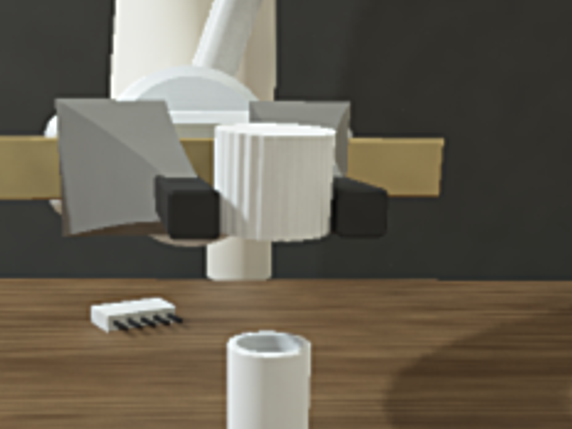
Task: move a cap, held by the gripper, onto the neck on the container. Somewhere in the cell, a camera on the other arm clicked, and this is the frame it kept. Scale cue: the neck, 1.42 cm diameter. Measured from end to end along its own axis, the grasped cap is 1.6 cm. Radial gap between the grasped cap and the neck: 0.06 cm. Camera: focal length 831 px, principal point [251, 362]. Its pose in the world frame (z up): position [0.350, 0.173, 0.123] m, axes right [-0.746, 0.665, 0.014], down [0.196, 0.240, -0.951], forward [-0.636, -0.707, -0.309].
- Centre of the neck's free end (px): [269, 342]
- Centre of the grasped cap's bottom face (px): [271, 228]
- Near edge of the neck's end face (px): [269, 355]
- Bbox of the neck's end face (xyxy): [228, 331, 310, 355]
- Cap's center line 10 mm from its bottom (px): [273, 165]
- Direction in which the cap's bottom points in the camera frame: [-0.04, 0.93, 0.36]
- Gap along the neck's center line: 19.5 mm
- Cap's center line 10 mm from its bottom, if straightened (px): [272, 165]
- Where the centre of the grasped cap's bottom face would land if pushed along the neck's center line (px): [268, 342]

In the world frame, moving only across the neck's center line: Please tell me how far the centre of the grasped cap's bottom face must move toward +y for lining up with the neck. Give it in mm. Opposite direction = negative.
0.3

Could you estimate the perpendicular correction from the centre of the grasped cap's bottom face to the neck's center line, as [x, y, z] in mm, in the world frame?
[0.0, 0.3, 0.0]

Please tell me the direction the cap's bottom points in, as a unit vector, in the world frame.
[-0.02, -0.06, -1.00]

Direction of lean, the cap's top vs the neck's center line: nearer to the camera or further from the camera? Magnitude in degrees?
Nearer, 3.1°

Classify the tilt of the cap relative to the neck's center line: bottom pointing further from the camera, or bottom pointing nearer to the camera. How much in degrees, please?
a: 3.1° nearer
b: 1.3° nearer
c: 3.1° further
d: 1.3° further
c

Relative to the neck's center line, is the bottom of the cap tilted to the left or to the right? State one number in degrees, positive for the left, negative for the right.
1.3

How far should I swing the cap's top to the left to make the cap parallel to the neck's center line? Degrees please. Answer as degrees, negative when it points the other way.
1.3

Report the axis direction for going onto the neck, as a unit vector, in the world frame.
[0.00, 0.00, -1.00]
